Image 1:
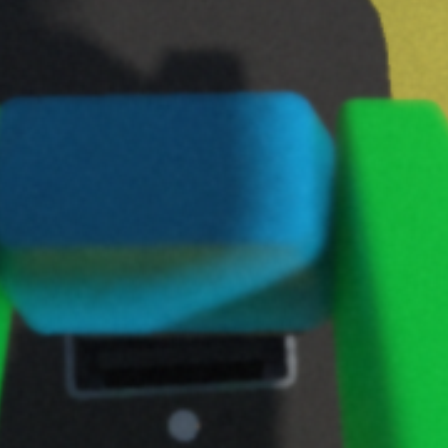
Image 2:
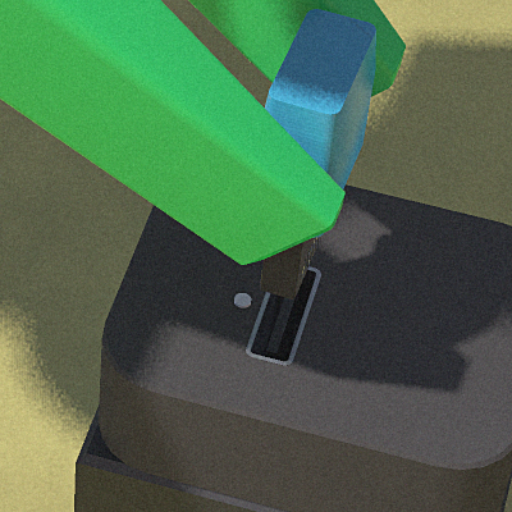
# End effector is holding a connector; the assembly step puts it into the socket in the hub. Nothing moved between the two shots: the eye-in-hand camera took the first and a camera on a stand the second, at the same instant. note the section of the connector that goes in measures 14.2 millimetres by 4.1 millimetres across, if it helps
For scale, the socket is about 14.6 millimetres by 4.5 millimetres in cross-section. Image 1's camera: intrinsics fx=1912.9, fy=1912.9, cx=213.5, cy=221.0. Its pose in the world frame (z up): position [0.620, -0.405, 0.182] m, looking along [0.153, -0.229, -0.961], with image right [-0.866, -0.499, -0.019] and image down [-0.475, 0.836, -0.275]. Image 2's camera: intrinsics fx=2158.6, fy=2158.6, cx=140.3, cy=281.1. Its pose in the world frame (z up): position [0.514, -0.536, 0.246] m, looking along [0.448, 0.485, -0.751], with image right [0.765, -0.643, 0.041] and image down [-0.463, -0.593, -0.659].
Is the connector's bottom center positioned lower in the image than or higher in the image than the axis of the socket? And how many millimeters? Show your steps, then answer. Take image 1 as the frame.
Bottom at [192, 305], socket at [180, 353]
Gap along the axis ≈ 11.6 mm
Pushed straight in, it lands at [197, 345]
Its miss has a component of 7.8 px toward the top of the picture
Scale that way ≈ 14.35 px/mm
Offset = 7.8 / 14.35 = 0.5 mm
Answer: 0.5 mm higher

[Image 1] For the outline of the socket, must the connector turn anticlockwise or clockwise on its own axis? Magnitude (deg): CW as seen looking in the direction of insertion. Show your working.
Across its bottom, its midline runs from [79, 307] to [305, 304]
Matched to the socket, that would run from [79, 313] to [305, 298]
So it's rolled about 3° clockwise
Answer: 3° anticlockwise

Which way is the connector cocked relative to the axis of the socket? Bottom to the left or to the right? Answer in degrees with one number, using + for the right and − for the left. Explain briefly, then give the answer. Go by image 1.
Bottom at [192, 305]
20 mm back along its center line: [166, 218]
If it were straight, that would be at [180, 216]
The difference has a component of 14.1 px to the left
At about 19.07 px/mm, that's 14.1 / 19.07 = 0.7 mm
Its rear end leans asin(0.7 / 20) = 2° that way, so its bottom points to the right
Answer: 2

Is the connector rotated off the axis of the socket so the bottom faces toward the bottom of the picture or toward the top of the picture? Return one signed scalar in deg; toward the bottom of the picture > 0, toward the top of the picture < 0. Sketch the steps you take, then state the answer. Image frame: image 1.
Bottom at [192, 305]
20 mm back along its center line: [166, 218]
If it were straight, that would be at [180, 216]
The difference has a component of 1.6 px toward the bottom of the picture
At about 18.33 px/mm, that's 1.6 / 18.33 = 0.1 mm
Its rear end leans asin(0.1 / 20) = 0° that way
Answer: 0

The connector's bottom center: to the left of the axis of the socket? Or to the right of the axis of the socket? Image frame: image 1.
Right

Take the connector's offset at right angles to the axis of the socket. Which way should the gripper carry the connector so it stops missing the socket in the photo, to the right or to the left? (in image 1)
It should carry it to the left.
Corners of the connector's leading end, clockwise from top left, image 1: [79, 275], [305, 272], [306, 336], [78, 339]
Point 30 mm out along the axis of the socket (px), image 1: [159, 235]
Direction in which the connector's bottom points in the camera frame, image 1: [0.06, 0.27, 0.96]
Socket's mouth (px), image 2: [284, 312]
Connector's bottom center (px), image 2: [295, 253]
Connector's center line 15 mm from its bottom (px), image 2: [309, 156]
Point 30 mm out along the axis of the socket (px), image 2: [309, 129]
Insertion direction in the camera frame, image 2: [-0.04, 0.66, 0.75]
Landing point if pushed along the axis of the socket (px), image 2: [285, 320]

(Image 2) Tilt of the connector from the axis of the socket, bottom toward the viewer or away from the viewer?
Toward

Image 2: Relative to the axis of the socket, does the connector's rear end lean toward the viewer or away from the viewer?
Away
